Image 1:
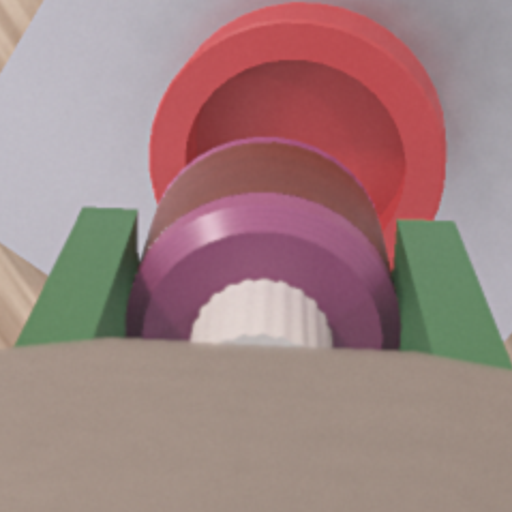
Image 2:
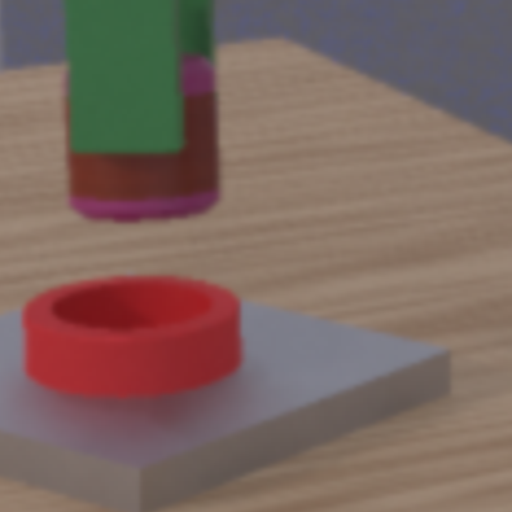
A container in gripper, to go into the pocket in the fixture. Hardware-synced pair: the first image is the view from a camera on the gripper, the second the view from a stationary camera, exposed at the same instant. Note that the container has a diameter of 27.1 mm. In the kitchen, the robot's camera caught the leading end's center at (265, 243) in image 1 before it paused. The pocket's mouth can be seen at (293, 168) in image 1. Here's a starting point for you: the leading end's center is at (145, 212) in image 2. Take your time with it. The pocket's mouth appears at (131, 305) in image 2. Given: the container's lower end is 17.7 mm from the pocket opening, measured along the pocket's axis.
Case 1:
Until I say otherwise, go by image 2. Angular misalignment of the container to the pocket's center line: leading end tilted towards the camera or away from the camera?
towards
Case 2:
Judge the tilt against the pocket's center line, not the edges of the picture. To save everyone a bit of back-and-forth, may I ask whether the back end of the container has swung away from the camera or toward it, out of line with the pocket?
Away
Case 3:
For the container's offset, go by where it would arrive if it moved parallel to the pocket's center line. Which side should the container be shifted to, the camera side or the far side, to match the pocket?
The far side, 1.7 mm.
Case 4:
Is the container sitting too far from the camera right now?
No
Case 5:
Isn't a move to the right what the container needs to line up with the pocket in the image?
No
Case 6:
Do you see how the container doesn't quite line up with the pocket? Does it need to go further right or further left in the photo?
It needs to go further left.
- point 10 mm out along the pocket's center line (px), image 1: (283, 195)
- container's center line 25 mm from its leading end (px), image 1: (261, 333)
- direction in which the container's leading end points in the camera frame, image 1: [0.07, -0.37, 0.93]
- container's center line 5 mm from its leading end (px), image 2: (144, 184)
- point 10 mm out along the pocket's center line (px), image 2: (130, 252)
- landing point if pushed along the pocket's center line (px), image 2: (148, 307)
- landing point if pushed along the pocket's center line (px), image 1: (283, 191)
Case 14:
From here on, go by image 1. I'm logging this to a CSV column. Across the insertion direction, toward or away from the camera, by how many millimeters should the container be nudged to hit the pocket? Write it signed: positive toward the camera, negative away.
3.5
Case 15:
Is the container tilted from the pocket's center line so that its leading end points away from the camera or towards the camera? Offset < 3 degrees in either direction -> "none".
away
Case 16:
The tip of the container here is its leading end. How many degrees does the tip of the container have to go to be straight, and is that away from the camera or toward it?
4°, toward the camera
